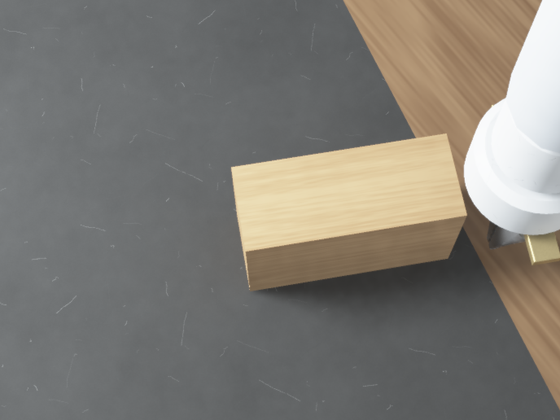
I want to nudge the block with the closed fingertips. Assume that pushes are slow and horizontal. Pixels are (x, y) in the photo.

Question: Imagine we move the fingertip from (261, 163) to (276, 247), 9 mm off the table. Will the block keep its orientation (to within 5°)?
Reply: No.
